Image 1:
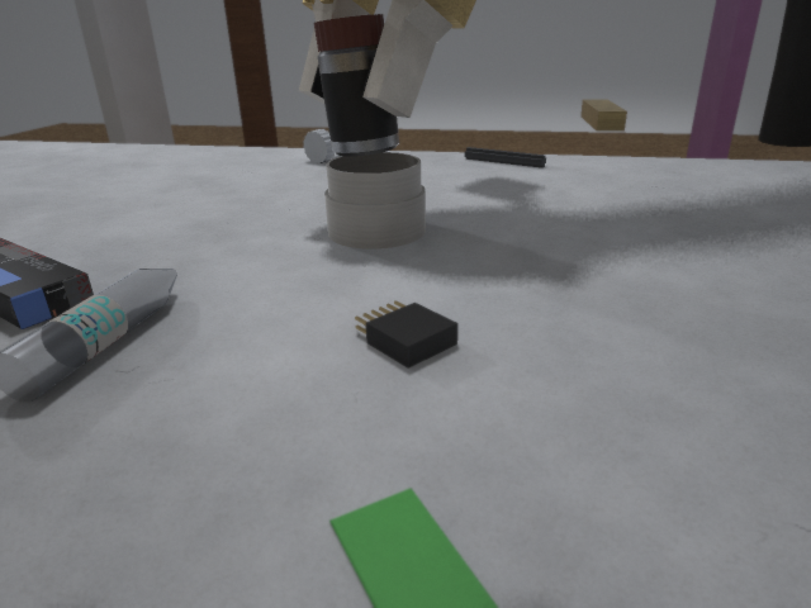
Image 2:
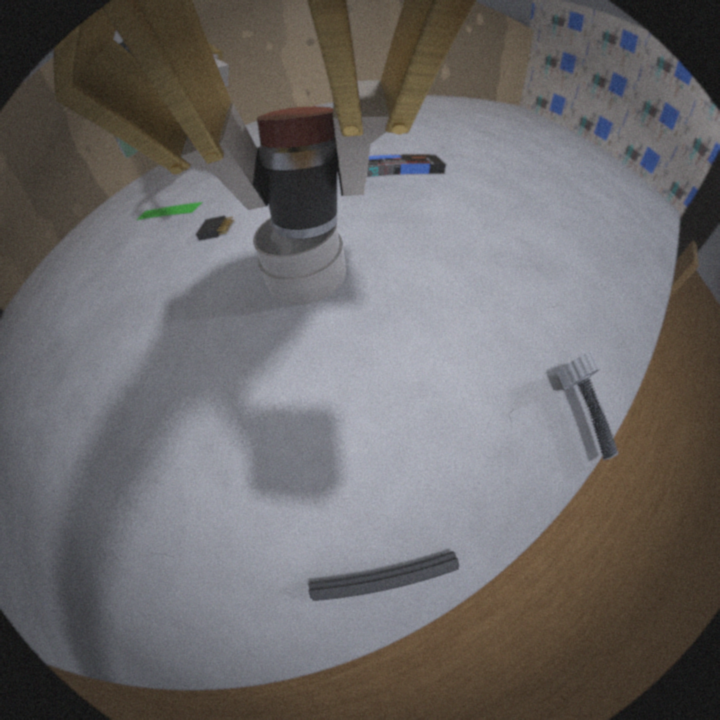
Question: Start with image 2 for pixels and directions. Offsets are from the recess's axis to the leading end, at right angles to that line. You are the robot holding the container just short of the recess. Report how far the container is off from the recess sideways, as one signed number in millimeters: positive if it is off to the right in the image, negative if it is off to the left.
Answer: +6 mm
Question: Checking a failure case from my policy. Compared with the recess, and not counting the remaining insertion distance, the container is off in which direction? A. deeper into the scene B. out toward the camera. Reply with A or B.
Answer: B
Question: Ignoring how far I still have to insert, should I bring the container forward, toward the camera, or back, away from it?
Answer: I should bring it back.
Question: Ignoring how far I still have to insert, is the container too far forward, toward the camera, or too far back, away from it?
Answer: It's too far forward.
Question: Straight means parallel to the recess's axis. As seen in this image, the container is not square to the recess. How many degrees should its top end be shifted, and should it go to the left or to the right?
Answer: 5 degrees, to the left
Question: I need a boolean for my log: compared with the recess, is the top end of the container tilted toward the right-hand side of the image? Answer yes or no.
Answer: yes
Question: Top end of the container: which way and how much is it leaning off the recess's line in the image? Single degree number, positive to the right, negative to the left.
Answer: 5°
